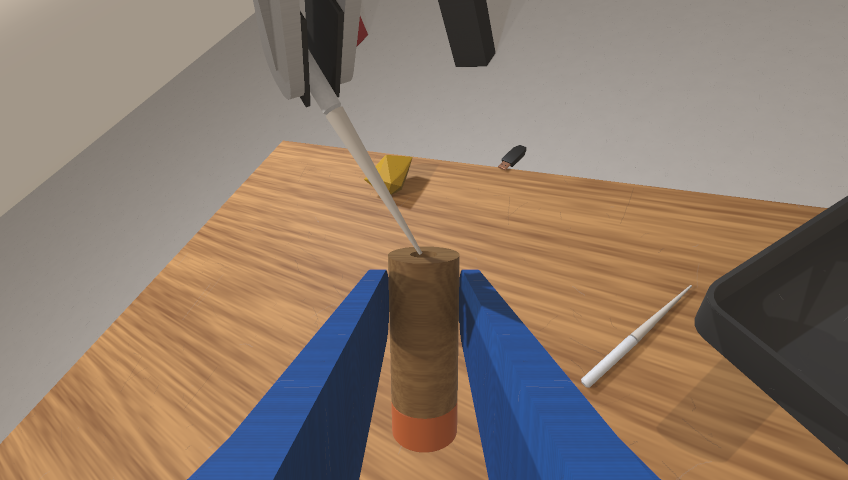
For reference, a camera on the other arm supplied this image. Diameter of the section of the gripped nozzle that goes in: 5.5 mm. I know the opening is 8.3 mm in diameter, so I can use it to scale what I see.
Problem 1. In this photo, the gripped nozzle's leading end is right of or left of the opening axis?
left
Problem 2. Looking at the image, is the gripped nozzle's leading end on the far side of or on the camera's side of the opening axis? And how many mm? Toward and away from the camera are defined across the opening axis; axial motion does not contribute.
camera's side, 1.1 mm
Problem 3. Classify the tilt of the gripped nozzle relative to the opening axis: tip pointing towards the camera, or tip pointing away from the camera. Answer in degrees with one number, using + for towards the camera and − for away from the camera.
1
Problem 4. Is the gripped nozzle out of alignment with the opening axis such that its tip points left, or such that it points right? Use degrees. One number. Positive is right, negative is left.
30
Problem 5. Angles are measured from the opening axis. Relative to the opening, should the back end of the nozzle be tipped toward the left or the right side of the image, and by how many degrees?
Toward the right side, 30 degrees
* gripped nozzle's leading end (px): (420,253)
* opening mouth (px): (423,254)
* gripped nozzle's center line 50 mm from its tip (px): (328,102)
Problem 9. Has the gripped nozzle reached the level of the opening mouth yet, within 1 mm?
yes
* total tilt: 30 degrees
